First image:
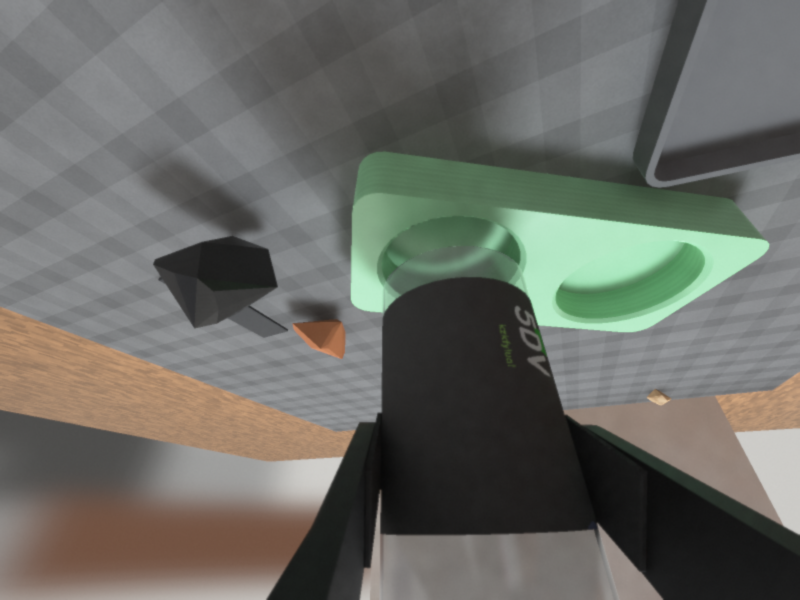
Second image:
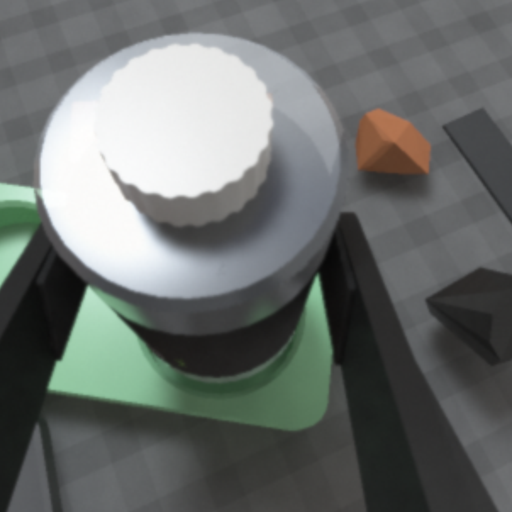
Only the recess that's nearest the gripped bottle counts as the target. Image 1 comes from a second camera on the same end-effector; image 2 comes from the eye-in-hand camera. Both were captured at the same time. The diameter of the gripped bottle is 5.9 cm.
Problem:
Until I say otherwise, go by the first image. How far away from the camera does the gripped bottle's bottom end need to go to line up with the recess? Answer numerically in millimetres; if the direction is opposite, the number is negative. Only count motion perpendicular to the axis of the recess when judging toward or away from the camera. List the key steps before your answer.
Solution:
The first image: leading end at (451, 290), recess at (449, 272)
The second image: leading end at (219, 299), recess at (220, 309)
Let g be the gap along the axis, d the offset away from the first image's camera, and s the offset to the right in the first image
s ≈ -0.1 mm
In the first image it looks 7.8 mm out along the axis: 0.78 g + 0.62 d = 7.8
In the second image it looks 3.8 mm out along the axis: 0.24 g + 0.97 d - 0.1 s = 3.8
Solving: g = 8.6 mm, d = 1.8 mm
Final answer: -1.8
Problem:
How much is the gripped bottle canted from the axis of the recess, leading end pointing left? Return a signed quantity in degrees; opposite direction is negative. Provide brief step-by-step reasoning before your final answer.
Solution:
Leading end at (451, 290)
50 mm back along its center line: (467, 408)
If it were straight, that would be at (461, 408)
The difference has a component of 5.3 px right
At about 2.95 px/mm, that's 5.3 / 2.95 = 1.8 mm
Its back end leans asin(1.8 / 50) = 2° that way, so its leading end points left
Final answer: 2
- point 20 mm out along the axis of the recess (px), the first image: (453, 310)
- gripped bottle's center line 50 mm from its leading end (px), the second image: (210, 252)
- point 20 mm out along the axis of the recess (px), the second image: (219, 295)
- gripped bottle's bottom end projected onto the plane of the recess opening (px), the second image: (219, 305)
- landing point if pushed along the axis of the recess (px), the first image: (450, 274)
